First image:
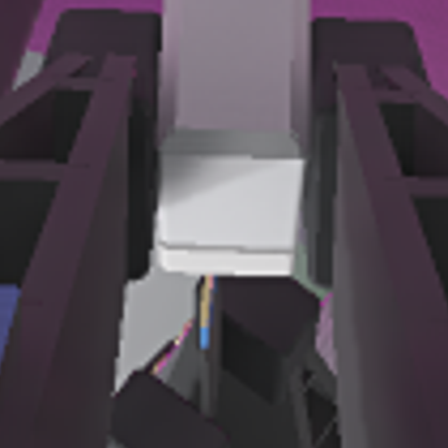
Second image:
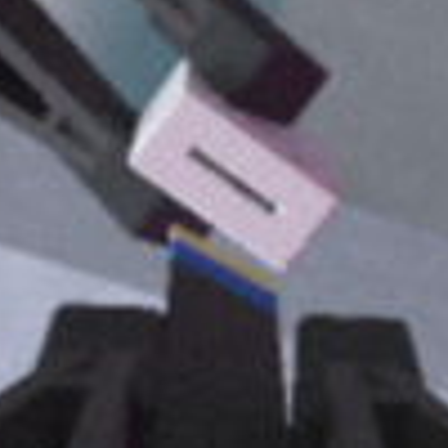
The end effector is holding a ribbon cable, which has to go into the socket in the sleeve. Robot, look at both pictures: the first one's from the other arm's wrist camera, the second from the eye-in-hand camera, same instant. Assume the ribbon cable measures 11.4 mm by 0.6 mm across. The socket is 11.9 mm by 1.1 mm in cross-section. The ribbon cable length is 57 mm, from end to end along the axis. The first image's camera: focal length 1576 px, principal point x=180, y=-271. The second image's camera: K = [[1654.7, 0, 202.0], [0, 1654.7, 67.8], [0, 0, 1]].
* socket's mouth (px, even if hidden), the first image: x=230, y=150
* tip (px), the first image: x=211, y=254
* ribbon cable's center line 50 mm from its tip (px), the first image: x=212, y=404
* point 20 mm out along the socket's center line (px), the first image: x=227, y=240
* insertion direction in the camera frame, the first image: [-0.01, -0.63, -0.77]
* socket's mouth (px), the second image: x=234, y=181
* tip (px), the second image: x=223, y=255
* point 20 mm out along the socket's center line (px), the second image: x=233, y=233
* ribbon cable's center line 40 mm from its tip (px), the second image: x=225, y=419
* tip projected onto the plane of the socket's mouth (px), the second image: x=226, y=191
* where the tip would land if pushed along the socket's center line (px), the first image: x=213, y=149
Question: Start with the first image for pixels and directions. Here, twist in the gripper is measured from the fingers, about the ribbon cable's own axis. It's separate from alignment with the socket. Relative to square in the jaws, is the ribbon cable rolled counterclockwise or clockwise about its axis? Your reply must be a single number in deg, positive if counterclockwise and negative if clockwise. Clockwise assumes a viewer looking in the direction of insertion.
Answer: -28
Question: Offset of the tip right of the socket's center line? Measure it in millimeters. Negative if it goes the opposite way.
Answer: -1.5
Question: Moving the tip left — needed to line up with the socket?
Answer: no
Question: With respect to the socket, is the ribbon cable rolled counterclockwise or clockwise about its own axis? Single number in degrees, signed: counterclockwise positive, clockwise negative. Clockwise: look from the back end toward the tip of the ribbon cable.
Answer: 6
